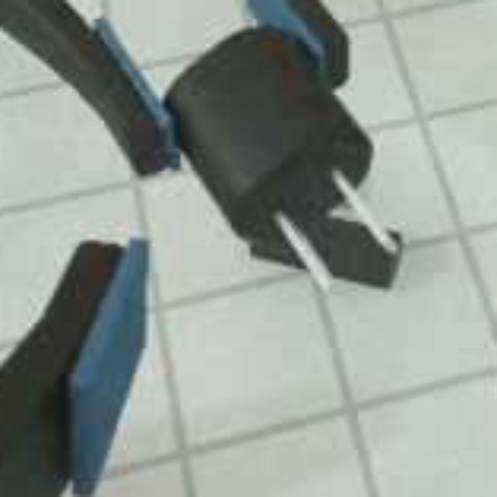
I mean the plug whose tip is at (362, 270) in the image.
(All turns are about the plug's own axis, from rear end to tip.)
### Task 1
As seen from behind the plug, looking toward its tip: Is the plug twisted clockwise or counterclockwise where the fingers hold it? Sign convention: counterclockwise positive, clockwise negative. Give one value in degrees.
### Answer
-23.5
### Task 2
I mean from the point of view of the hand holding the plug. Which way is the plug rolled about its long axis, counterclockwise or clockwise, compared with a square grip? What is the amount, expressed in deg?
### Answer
clockwise, 23.5 degrees
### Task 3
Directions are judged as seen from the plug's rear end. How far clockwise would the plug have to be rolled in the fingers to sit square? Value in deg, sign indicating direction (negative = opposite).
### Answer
-23.5
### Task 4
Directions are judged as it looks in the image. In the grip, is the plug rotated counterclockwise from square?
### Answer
yes
